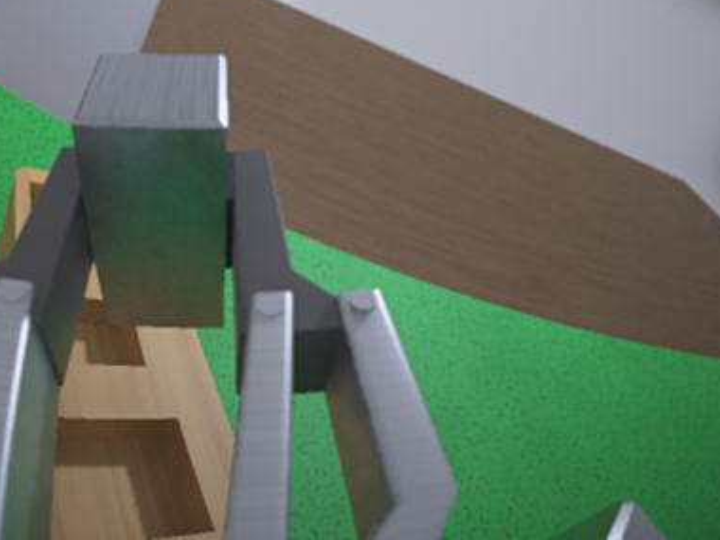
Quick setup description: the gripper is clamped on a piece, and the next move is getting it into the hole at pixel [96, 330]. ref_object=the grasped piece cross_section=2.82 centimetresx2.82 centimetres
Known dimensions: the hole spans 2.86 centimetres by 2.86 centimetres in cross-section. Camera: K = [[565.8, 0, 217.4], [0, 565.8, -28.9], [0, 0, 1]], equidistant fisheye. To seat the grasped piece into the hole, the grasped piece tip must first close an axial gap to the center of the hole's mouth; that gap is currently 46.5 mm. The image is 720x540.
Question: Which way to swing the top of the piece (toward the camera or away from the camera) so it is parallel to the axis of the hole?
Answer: away
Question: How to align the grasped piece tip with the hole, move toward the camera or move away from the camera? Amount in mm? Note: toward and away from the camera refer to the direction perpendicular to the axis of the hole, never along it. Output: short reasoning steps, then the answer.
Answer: Tip at [169, 288], hole at [96, 330]
Gap along the axis ≈ 46.5 mm
Pushed straight in, it lands at [120, 377]
Its miss has a component of 32.8 px toward the camera
Scale that way ≈ 2.31 px/mm
Offset = 32.8 / 2.31 = 14.2 mm
So: away, 14.2 mm
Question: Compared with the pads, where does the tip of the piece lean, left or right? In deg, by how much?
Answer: 0°
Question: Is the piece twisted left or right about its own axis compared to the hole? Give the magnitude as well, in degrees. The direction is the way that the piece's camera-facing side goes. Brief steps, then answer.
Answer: Across its tip, its midline runs from [120, 286] to [219, 289]
Matched to the hole, that would run from [120, 296] to [217, 278]
So it's rolled about 17° left
So: left, 17°
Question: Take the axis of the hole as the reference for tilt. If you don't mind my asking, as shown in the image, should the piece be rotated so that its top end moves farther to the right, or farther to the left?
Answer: Its top end should move 20° farther to the right.
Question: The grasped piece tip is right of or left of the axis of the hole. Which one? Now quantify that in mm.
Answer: right, 13.5 mm
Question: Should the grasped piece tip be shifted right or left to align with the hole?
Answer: left
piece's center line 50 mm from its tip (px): [158, 136]
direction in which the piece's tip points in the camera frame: [0.00, 0.95, 0.31]
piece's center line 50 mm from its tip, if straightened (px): [244, 140]
